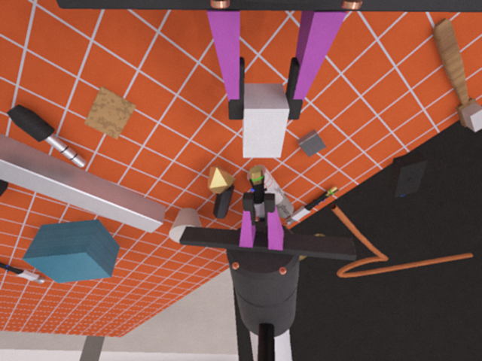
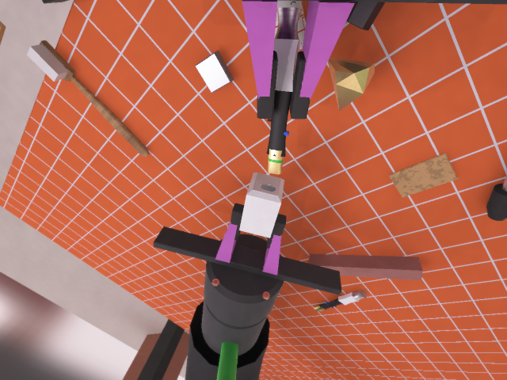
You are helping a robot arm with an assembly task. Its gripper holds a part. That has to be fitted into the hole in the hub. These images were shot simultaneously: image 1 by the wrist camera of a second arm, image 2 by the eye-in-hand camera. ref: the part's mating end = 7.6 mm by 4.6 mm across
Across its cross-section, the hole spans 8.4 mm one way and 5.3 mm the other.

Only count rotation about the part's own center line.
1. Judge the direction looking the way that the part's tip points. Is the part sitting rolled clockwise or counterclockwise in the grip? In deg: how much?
Clockwise, 22.6 degrees

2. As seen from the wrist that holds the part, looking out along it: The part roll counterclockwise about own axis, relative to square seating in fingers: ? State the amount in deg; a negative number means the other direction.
-22.6
